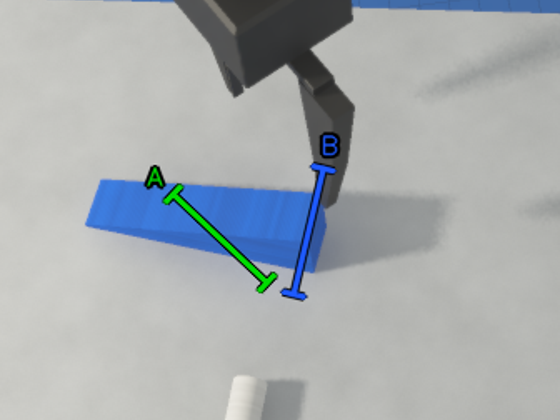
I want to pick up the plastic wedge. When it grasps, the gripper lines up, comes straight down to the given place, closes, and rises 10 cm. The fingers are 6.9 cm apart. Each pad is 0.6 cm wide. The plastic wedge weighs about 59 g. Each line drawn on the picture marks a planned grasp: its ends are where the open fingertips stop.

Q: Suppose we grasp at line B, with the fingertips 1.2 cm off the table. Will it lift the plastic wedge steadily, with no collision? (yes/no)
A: yes
